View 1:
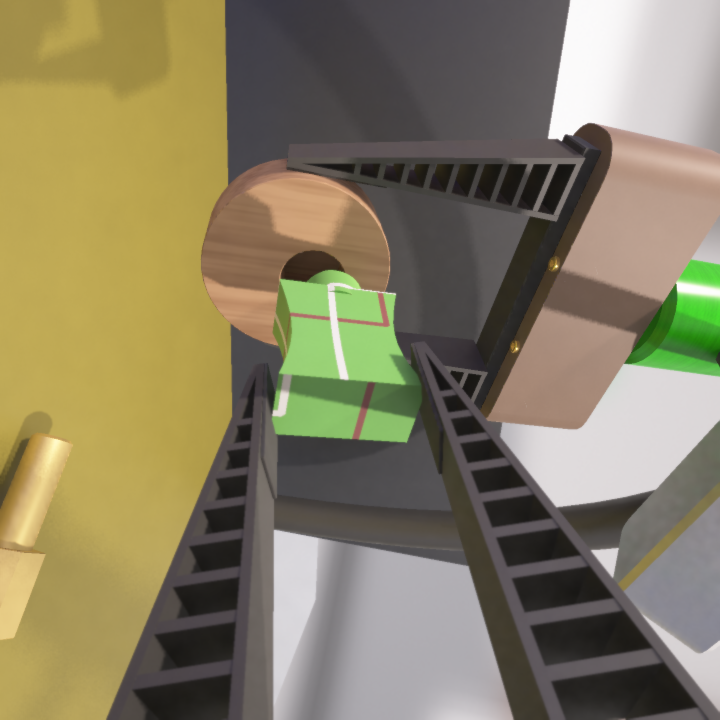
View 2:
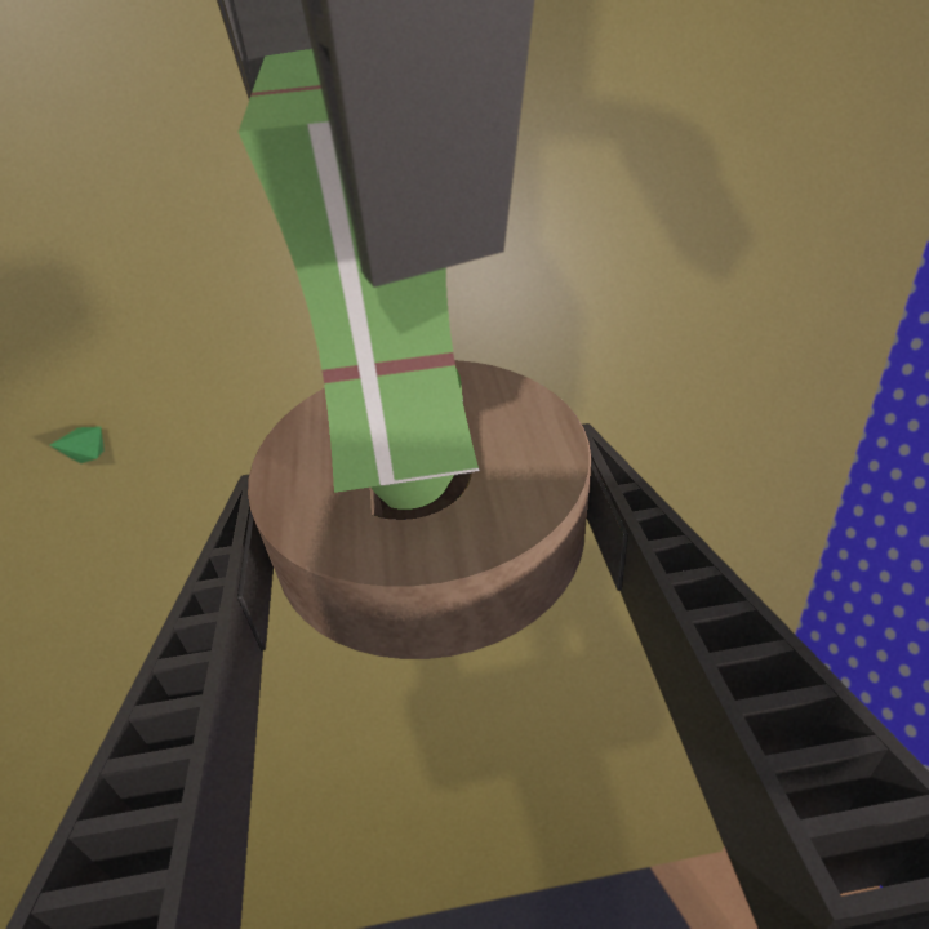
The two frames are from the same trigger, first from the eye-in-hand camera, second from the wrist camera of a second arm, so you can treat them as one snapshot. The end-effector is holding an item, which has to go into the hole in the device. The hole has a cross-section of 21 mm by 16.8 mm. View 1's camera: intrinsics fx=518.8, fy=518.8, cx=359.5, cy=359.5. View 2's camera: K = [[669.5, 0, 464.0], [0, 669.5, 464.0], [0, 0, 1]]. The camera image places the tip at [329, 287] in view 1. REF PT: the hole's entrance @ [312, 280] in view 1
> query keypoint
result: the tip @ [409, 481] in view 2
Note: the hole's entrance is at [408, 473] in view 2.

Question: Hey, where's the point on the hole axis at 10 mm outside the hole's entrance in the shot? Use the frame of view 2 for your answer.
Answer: [400, 427]
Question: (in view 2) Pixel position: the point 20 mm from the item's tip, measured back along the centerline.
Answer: [392, 378]
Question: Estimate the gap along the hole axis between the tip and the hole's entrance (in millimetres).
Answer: 3.0
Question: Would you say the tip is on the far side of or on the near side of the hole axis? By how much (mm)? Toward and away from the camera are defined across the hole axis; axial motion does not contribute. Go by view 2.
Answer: 5.3 mm to the near side
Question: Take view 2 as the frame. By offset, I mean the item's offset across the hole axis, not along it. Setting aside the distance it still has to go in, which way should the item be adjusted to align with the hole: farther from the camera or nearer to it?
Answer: Farther
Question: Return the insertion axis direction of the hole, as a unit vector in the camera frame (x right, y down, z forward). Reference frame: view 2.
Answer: [0.07, 0.75, 0.66]
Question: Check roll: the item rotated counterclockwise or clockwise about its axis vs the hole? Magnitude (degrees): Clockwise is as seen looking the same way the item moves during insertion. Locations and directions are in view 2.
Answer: 0°
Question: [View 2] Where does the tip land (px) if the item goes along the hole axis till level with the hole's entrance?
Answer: [411, 494]
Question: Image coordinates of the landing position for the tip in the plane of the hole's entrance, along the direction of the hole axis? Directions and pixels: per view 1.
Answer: [329, 282]
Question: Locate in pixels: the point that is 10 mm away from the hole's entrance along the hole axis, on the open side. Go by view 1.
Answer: [314, 296]
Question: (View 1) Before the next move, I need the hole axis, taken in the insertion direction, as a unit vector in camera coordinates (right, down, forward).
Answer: [-0.12, -0.61, 0.78]
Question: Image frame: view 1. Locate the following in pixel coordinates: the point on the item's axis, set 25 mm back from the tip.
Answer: [336, 331]
